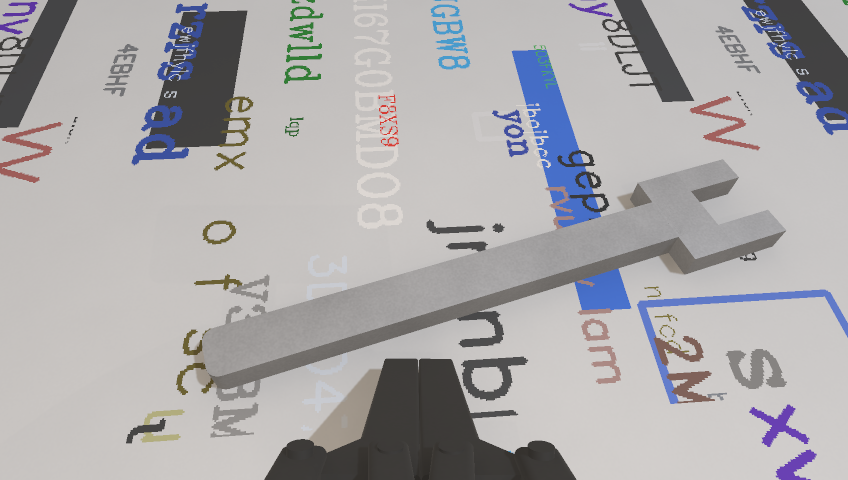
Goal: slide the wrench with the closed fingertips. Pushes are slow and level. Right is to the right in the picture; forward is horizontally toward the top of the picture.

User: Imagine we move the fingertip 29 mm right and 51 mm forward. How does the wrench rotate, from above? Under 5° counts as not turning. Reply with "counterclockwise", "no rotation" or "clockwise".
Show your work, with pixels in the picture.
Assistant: The push goes from [418, 381] to [508, 231].
In the picture, it goes mostly up.
The center of mass is at [530, 266].
The push's line passes left of the center of mass.
Pushing up, left of the center of mass, turns it clockwise.
Answer: clockwise

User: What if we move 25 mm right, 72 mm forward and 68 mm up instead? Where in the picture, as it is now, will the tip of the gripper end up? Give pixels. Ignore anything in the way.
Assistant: [521, 3]
